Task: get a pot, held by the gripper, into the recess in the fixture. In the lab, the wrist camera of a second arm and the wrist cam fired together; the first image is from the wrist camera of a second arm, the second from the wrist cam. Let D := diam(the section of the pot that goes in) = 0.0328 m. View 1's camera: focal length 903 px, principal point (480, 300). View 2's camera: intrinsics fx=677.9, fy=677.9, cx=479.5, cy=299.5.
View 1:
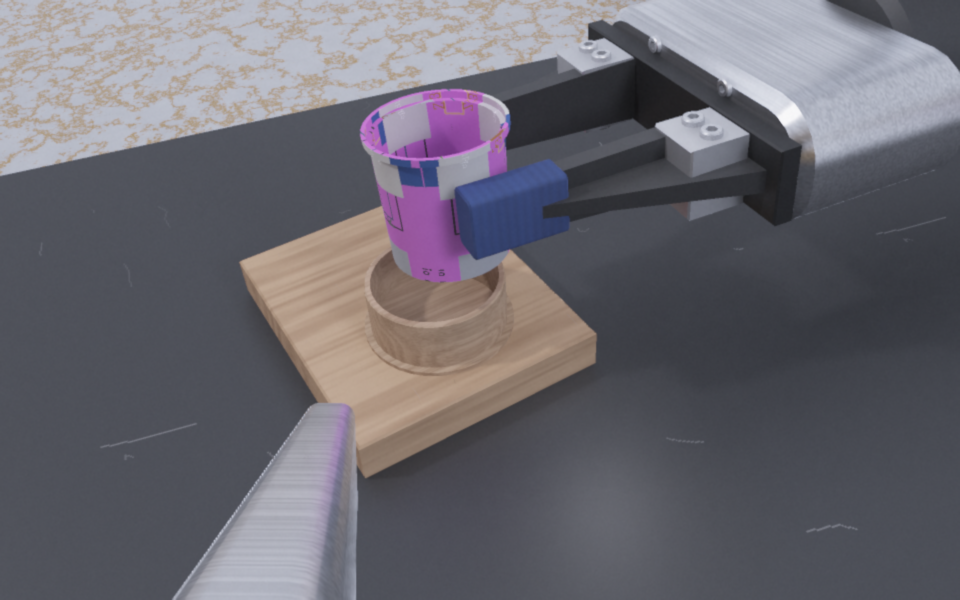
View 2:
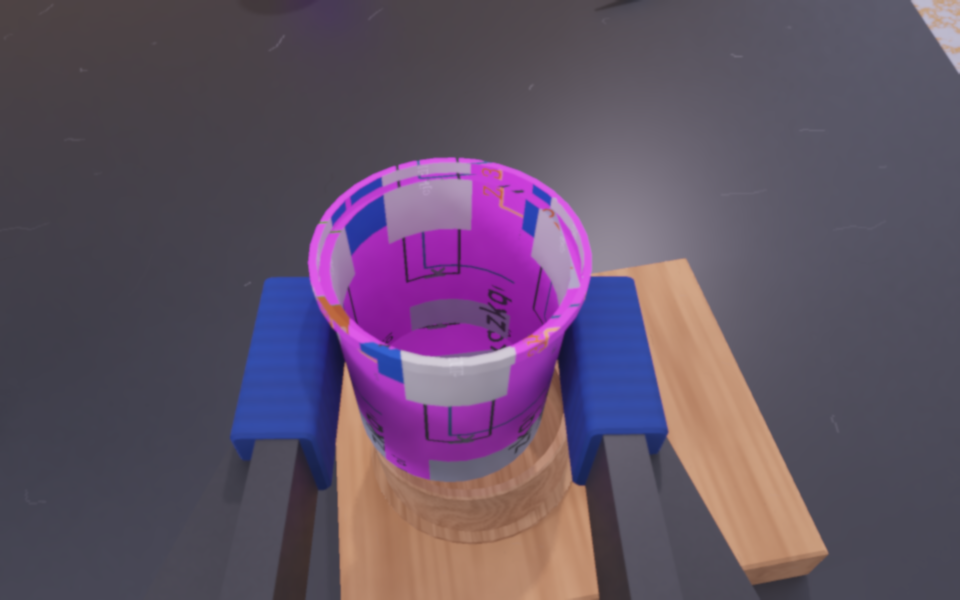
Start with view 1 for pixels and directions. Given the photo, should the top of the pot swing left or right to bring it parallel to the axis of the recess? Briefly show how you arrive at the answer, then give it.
Lower end at (451, 246)
30 mm back along its center line: (438, 150)
If it were straight, that would be at (442, 155)
The difference has a component of 3.5 px left
At about 3.91 px/mm, that's 3.5 / 3.91 = 0.9 mm
Its top leans asin(0.9 / 30) = 2° that way, so its lower end points right
So: Right
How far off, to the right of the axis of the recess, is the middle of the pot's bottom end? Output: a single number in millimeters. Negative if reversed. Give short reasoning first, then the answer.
Lower end at (451, 246), recess at (434, 276)
Gap along the axis ≈ 11.0 mm
Pushed straight in, it lands at (454, 275)
Its miss has a component of 20.4 px right
Scale that way ≈ 3.5 px/mm
Offset = 20.4 / 3.5 = 5.8 mm
So: 5.8
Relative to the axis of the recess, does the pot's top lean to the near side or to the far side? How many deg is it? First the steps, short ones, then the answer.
If it were straight, the pot would be seen about 51° from end-on
It's seen about 56° from end-on
Its top leans 56 - 51 = 5° to the far side, so its lower end points to the near side
So: Far side, 5°
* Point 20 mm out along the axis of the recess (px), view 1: (427, 221)
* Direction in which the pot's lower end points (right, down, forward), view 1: [0.09, 0.78, 0.62]
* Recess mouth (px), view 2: (468, 399)
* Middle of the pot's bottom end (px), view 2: (452, 395)
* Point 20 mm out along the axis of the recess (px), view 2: (460, 340)
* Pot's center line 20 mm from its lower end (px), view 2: (451, 328)
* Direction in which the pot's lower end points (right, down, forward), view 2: [-0.03, 0.63, 0.78]
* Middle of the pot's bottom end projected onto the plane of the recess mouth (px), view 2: (457, 424)
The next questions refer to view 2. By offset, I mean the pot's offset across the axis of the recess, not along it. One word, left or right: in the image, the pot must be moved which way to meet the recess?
right
